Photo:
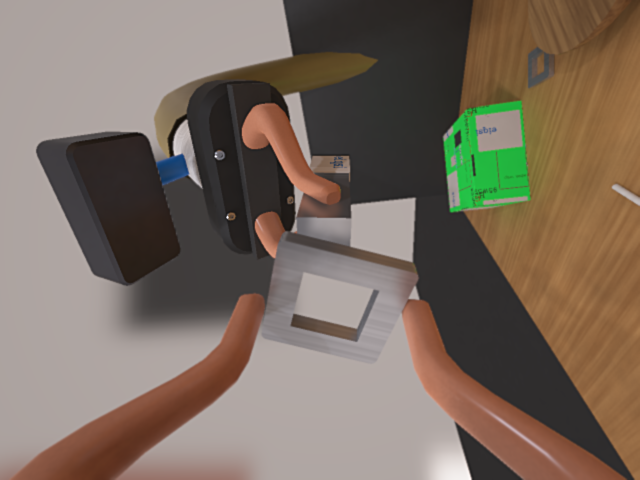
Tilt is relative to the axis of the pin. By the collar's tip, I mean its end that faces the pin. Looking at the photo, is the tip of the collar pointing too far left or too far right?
It's pointing too far right.

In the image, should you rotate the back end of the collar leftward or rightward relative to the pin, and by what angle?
Rightward, 2.1°

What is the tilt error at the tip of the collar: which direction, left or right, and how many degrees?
Right, 2.1°

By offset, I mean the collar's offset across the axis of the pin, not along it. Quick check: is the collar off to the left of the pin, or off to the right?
It's off to the right.

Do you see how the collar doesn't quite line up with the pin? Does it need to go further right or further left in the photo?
It needs to go further left.

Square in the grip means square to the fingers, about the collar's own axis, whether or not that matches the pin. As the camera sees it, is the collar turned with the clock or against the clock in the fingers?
with

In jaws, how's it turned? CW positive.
+13.5°

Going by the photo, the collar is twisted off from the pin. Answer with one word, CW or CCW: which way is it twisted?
CW

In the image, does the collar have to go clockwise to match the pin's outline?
No.

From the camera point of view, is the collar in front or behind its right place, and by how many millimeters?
Behind, 4 mm

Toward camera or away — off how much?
4 mm away from the camera.
